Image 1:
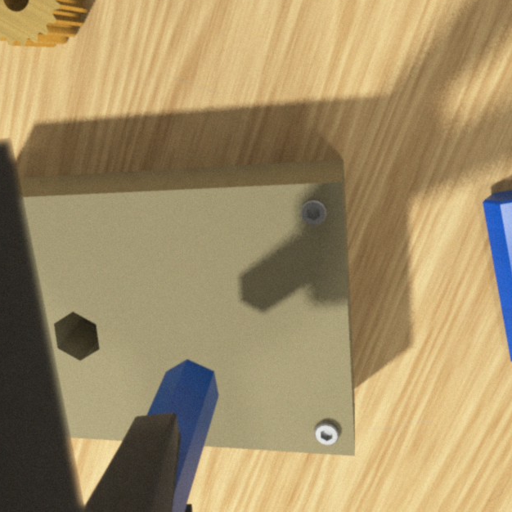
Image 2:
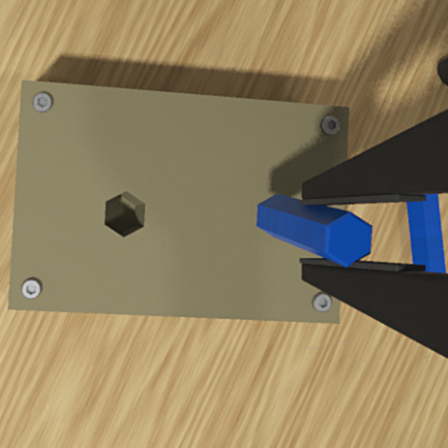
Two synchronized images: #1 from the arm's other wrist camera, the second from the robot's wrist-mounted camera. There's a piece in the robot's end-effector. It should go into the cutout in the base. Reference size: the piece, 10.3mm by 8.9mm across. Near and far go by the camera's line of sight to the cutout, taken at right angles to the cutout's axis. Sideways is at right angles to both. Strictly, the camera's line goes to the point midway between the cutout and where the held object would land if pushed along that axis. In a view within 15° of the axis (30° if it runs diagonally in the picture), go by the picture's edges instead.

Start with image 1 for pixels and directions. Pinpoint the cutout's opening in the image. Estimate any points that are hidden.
[76, 336]
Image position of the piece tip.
[193, 381]
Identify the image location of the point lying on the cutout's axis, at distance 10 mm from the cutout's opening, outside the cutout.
[56, 357]
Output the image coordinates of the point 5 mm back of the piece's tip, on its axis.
[186, 399]
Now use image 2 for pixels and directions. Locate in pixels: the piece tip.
[274, 215]
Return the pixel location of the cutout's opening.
[125, 214]
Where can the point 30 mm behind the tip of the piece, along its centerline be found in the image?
[329, 233]
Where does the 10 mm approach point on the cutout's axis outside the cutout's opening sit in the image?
[131, 213]
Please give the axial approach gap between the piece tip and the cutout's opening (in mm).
20.1 mm
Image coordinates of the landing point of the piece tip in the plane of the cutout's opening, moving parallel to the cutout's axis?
[246, 216]
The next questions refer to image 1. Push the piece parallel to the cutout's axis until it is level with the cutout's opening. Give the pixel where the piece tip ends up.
[216, 333]
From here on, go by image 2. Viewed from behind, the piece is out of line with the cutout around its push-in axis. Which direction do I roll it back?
Clockwise
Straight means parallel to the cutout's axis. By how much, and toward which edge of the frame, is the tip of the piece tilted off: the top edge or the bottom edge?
8° toward the top edge
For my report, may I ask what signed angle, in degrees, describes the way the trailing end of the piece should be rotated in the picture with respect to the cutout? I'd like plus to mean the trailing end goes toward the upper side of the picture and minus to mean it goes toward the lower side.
+8°
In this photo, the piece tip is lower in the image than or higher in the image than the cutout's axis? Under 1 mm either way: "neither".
neither
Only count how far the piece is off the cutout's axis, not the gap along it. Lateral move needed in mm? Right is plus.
-32.5 mm
